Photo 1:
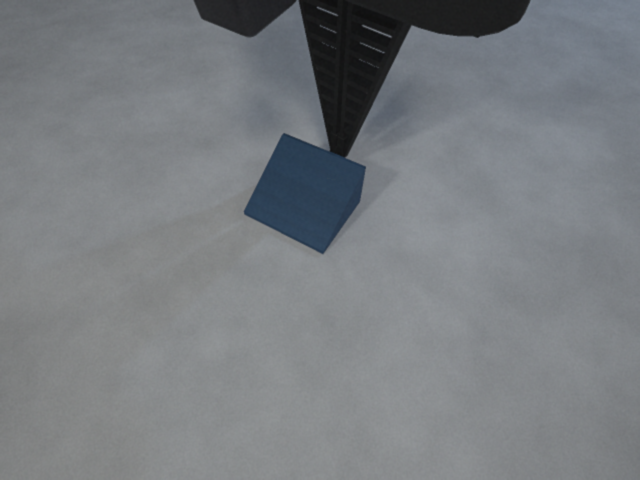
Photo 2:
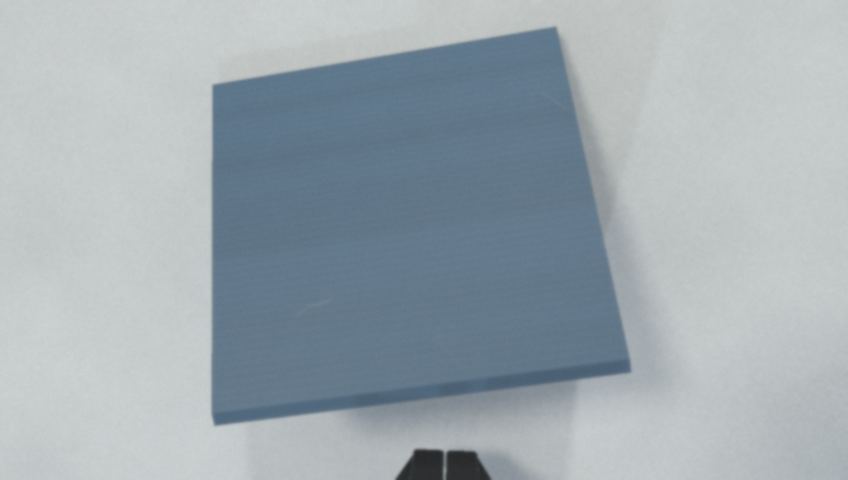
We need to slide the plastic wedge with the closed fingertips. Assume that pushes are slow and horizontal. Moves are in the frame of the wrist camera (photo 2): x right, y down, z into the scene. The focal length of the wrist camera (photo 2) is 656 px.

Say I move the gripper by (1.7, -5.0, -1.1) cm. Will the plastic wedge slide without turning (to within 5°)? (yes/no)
no

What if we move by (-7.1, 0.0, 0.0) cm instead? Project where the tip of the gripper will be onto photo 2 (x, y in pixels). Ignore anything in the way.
(38, 469)
